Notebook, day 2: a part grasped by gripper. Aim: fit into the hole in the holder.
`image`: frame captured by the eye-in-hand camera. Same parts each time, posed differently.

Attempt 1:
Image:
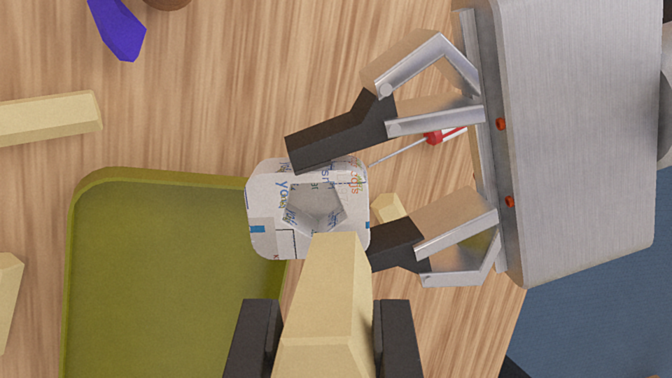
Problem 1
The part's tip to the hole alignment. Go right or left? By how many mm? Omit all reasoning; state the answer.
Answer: Left, 11 mm

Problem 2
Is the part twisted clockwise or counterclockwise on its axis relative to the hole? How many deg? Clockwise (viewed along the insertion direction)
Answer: Counterclockwise, 1°

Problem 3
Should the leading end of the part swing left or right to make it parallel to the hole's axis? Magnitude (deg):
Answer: Left, 2°

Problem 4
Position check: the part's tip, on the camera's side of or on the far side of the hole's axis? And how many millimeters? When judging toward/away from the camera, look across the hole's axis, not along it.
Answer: Far side, 15 mm
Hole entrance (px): (313,209)
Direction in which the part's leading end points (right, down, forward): [0.05, -0.25, 0.97]

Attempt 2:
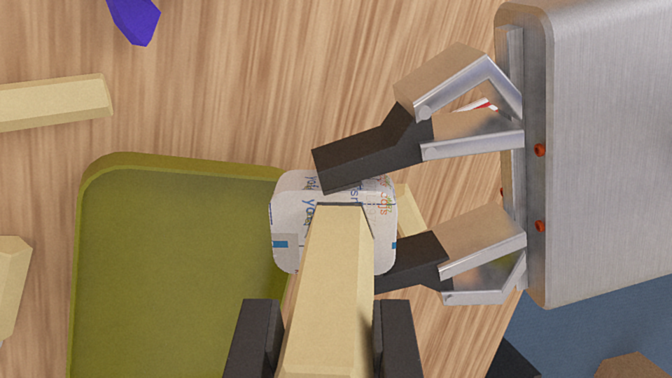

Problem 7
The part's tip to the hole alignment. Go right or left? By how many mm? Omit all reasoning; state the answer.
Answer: 0 mm

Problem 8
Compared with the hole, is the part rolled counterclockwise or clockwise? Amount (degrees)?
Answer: 0°

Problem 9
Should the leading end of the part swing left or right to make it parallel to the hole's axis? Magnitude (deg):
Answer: Left, 1°

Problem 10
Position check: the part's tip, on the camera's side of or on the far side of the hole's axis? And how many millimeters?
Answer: 0 mm
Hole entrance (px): (339,228)
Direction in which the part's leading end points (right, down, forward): [0.07, -0.49, 0.87]

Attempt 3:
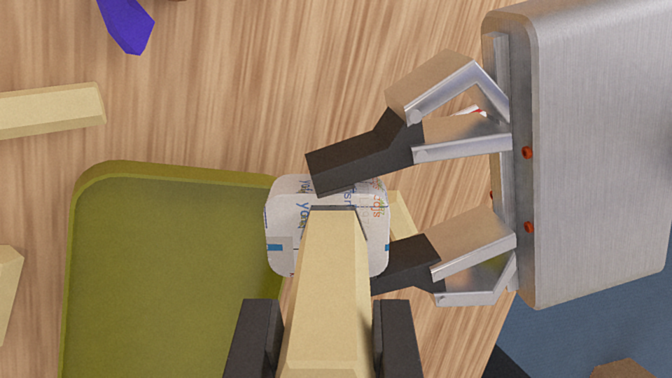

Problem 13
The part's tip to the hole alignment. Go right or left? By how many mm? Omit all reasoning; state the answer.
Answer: 0 mm

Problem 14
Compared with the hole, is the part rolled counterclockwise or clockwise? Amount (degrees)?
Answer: 0°

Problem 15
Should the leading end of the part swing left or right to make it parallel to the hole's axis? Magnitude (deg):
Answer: 0°

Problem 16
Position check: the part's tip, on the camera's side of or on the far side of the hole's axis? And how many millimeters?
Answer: 0 mm
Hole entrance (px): (333,231)
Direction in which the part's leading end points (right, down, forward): [0.02, -0.44, 0.90]

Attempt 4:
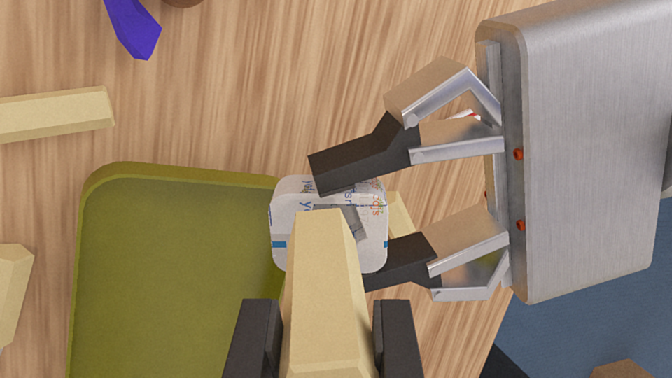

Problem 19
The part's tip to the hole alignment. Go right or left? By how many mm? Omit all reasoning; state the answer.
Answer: Right, 5 mm

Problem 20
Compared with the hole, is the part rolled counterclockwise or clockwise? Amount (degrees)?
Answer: Counterclockwise, 3°

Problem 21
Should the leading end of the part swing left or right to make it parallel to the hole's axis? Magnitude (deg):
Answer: Right, 5°

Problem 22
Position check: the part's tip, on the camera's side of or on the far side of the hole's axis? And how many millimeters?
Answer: Camera's side, 4 mm
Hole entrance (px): (334,228)
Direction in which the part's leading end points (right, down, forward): [-0.07, -0.45, 0.89]

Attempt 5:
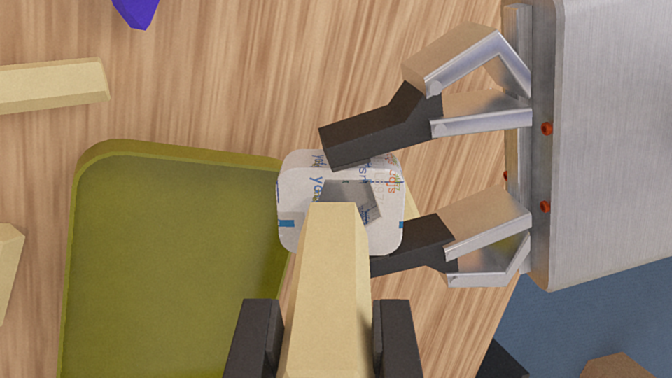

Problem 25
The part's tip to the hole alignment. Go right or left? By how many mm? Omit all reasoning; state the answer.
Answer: Right, 5 mm

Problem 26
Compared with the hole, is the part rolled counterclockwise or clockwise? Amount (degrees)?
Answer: Counterclockwise, 1°

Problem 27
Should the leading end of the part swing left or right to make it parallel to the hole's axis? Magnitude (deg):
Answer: 0°

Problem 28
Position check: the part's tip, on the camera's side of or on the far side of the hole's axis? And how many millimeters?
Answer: Far side, 6 mm
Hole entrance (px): (346,207)
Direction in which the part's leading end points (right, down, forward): [0.02, -0.52, 0.85]

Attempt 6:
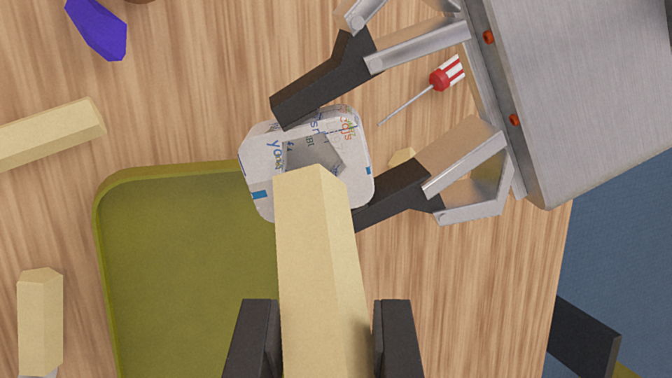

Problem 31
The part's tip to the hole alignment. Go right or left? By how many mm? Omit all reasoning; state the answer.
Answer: 0 mm

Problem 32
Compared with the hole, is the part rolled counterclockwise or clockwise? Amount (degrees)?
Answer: Counterclockwise, 3°

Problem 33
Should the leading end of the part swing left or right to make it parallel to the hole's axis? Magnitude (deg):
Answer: Right, 15°
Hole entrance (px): (310,164)
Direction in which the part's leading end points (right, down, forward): [-0.13, -0.82, 0.55]

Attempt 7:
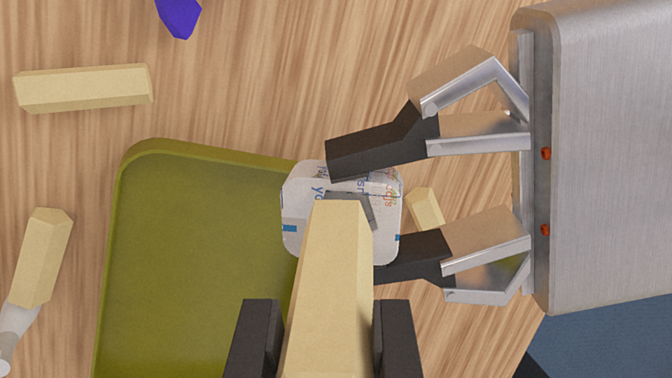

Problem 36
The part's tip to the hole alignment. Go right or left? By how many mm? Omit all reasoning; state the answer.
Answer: Right, 2 mm

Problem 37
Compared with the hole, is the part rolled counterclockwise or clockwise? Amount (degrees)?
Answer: Counterclockwise, 1°

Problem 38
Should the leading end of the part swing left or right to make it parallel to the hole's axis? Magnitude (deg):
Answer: Right, 6°

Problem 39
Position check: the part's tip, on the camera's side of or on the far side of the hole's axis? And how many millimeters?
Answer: Camera's side, 3 mm
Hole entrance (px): (345,217)
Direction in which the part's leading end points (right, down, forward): [0.06, -0.54, 0.84]

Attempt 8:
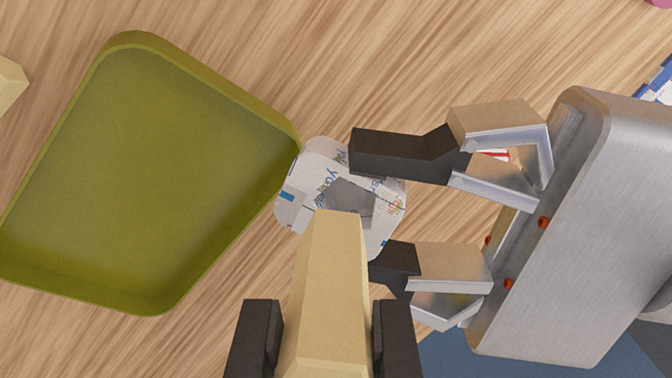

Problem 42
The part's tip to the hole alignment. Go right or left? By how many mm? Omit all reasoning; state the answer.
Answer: Right, 1 mm

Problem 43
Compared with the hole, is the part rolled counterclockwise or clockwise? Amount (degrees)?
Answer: Counterclockwise, 17°

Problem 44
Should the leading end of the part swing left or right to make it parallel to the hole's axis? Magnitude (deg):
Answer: Right, 8°

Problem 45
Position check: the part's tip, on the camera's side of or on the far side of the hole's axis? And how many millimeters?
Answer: Far side, 5 mm
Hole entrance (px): (345,207)
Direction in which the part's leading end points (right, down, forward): [0.02, -0.44, 0.90]
